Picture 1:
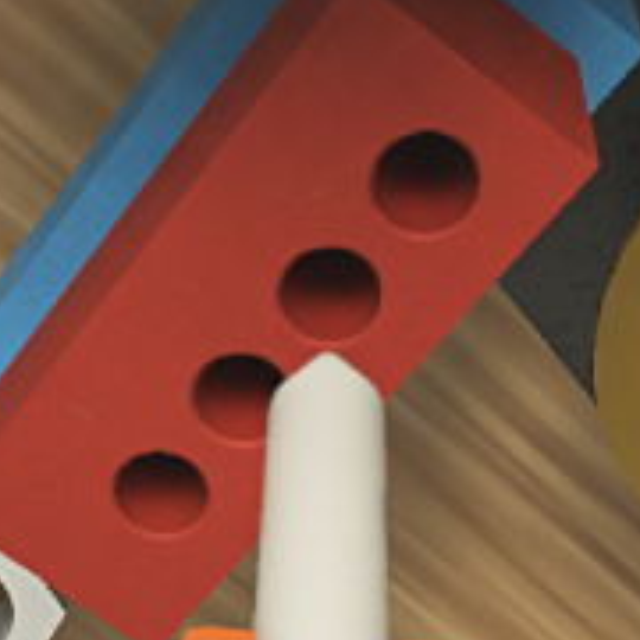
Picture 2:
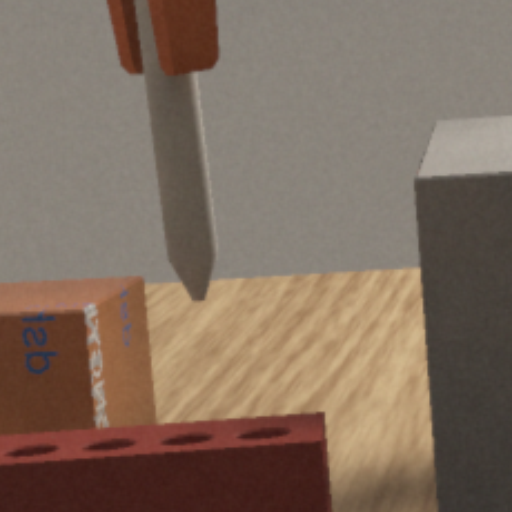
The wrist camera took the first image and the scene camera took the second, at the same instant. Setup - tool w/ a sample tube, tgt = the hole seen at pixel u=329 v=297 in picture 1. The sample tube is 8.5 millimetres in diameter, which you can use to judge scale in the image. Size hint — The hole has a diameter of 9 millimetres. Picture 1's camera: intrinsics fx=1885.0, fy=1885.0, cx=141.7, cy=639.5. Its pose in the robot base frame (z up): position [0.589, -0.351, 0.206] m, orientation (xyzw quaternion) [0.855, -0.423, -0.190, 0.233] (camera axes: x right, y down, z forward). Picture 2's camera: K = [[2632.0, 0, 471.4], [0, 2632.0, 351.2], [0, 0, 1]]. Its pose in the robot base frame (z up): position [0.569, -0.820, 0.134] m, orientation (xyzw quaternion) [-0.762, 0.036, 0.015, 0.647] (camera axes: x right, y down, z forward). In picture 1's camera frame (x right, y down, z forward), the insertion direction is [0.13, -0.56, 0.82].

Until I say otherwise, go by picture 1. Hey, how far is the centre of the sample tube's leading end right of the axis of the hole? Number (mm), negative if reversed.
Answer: 0.4
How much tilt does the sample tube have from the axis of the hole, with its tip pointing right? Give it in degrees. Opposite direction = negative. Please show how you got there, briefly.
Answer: Tip at (328, 365)
30 mm back along its center line: (322, 600)
If it were straight, that would be at (306, 573)
The difference has a component of 19.0 px right
At about 15.75 px/mm, that's 19.0 / 15.75 = 1.2 mm
Its rear end leans asin(1.2 / 30) = 2° that way, so its tip points left
Answer: -2
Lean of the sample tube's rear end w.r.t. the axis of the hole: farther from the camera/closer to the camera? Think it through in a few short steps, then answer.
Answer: If it were straight, the sample tube would be seen about 26° from end-on
It's seen about 30° from end-on
Its rear end leans 30 - 26 = 4° farther from the camera, so its tip points closer to the camera
Answer: farther
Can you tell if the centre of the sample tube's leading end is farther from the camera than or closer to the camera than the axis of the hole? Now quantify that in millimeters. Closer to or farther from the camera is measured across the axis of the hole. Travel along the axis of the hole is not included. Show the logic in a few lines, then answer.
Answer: Picture 1: tip at (328, 365), hole at (329, 297)
Picture 2: tip at (198, 300), hole at (185, 439)
Let g be the gap along the axis, d the offset away from picture 1's camera, and s the offset to the right in picture 1
s ≈ 0.4 mm
In picture 1 it looks 5.1 mm out along the axis: 0.41 g + 0.91 d = 5.1
In picture 2 it looks 22.8 mm out along the axis: 0.98 g - 0.09 d - 0.17 s = 22.8
Solving: g = 22.9 mm, d = -4.7 mm
Answer: 4.7 mm closer
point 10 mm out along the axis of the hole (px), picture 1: (324, 346)
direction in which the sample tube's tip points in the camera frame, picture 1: [0.09, -0.62, 0.78]
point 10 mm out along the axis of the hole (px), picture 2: (179, 380)
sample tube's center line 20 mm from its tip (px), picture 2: (183, 181)
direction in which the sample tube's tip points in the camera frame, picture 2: [0.10, 0.97, 0.23]
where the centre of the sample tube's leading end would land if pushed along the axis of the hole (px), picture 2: (210, 434)
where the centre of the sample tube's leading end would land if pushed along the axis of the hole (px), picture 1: (340, 248)
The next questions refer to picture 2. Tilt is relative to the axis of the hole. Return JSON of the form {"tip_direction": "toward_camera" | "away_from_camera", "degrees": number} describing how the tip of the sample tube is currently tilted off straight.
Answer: {"tip_direction": "away_from_camera", "degrees": 4}
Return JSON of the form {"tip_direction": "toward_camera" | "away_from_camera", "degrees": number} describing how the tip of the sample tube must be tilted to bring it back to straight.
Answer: {"tip_direction": "toward_camera", "degrees": 4}
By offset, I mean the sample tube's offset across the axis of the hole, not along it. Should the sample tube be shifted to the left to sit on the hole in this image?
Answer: Yes
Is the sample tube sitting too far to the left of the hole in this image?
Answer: No
